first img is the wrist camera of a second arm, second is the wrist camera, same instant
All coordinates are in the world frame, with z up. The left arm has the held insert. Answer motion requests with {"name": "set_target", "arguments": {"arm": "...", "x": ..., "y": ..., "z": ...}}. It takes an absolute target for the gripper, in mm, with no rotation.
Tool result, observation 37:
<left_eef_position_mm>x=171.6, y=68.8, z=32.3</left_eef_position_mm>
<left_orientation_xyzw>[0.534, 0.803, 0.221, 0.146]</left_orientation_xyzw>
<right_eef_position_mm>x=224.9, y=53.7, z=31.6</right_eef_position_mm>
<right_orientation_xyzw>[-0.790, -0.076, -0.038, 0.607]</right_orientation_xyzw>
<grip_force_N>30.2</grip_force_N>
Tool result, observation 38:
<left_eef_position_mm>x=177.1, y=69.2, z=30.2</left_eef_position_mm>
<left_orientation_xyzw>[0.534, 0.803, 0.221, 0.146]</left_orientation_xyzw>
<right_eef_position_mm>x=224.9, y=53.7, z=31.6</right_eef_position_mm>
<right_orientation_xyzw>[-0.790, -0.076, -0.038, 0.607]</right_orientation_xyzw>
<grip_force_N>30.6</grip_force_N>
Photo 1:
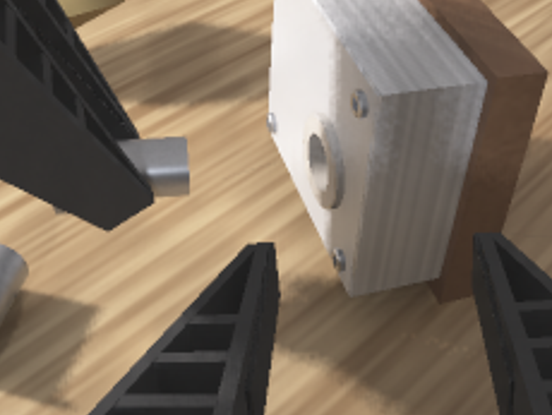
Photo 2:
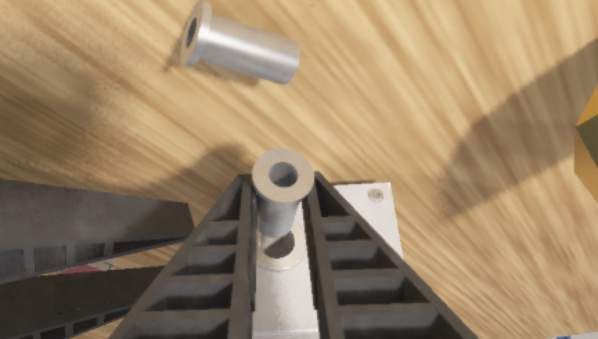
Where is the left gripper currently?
x=177.1, y=69.2, z=30.2

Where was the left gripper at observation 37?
x=171.6, y=68.8, z=32.3

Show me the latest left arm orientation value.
[0.534, 0.803, 0.221, 0.146]
